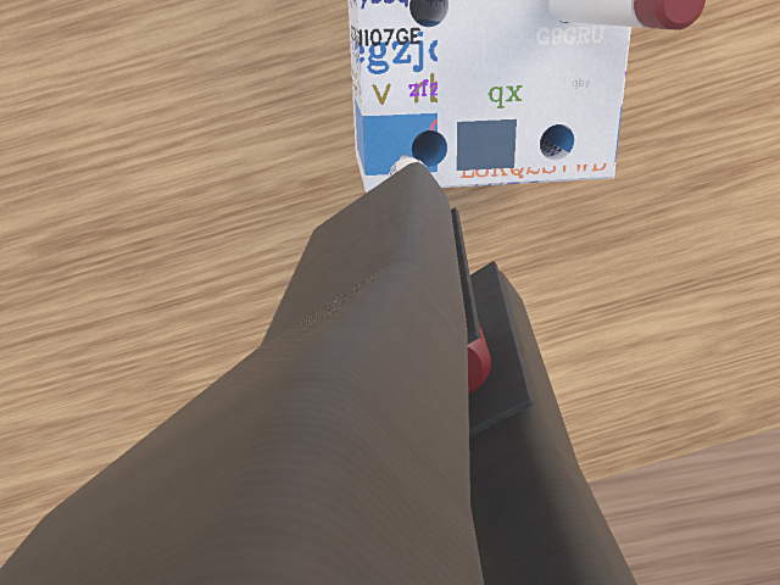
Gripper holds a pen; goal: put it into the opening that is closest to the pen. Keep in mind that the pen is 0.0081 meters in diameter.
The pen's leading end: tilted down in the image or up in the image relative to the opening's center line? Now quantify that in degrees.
Up, 1°

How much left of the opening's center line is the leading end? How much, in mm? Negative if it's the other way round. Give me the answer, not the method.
+7

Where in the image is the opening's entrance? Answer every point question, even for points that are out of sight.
[429, 148]

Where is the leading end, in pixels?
[404, 155]

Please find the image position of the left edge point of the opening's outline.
[411, 149]

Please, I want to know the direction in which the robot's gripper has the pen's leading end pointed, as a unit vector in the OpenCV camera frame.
[-0.04, -0.41, 0.91]

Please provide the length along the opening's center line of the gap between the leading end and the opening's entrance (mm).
7 mm

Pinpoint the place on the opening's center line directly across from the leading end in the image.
[434, 154]

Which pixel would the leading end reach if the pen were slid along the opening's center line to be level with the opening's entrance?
[400, 149]
